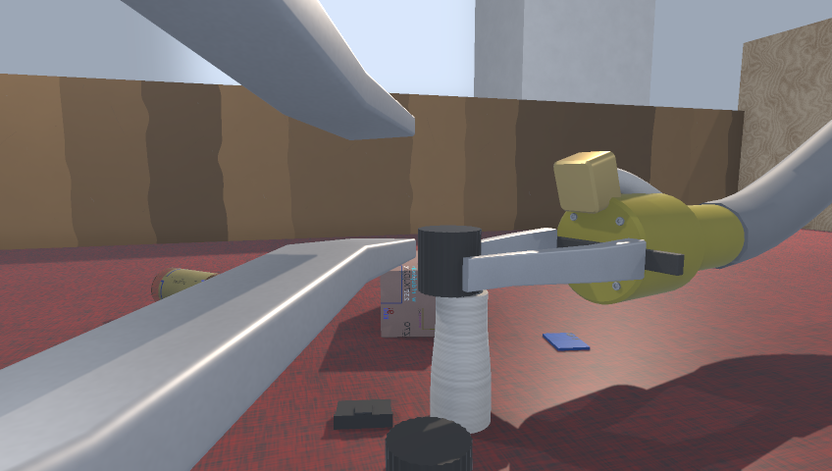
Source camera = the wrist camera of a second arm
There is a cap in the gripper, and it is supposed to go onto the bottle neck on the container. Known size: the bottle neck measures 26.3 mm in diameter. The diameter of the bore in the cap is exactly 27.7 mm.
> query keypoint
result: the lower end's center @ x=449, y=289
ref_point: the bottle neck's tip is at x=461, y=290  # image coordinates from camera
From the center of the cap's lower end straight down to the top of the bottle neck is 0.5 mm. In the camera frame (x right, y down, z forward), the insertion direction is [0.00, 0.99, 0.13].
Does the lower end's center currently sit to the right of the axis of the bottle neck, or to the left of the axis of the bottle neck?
left
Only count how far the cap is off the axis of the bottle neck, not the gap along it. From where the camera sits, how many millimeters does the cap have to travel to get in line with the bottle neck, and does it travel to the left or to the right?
6.4 mm, to the right
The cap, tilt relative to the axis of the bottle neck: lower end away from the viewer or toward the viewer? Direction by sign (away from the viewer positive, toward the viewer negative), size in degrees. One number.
0
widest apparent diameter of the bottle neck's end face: 50 px
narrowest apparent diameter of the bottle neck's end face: 12 px
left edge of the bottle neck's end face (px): x=436, y=290
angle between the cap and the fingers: 90°
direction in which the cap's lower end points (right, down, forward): [0.00, 0.99, 0.13]
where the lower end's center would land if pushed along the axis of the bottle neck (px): x=449, y=290
